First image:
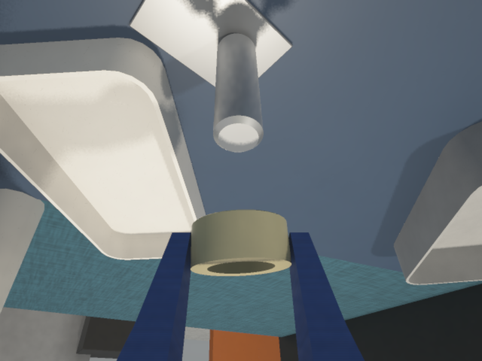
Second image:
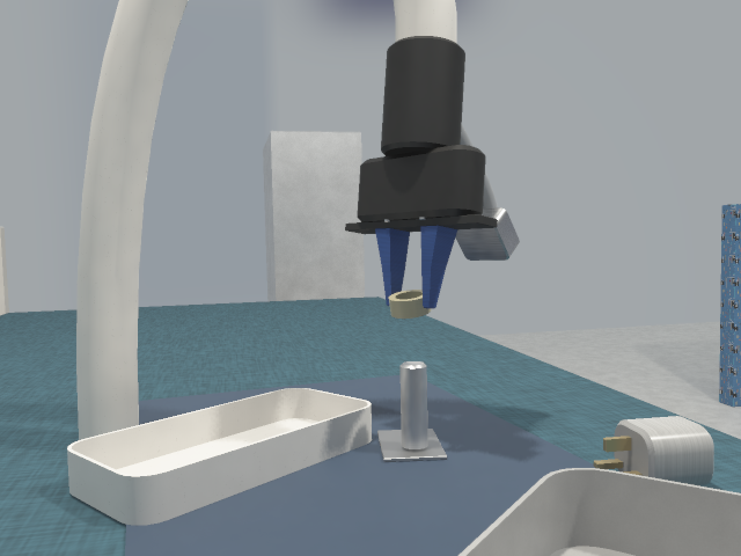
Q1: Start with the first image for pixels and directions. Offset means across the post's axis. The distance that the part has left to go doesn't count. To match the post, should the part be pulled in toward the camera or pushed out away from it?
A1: Pulled in

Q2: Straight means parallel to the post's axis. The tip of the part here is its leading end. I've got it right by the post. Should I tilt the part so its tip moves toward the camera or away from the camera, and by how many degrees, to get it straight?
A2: Tip away from the camera, 11°

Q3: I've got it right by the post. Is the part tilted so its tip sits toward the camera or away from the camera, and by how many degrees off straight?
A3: Tip toward the camera, 11°

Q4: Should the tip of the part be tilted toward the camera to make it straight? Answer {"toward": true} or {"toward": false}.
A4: {"toward": false}
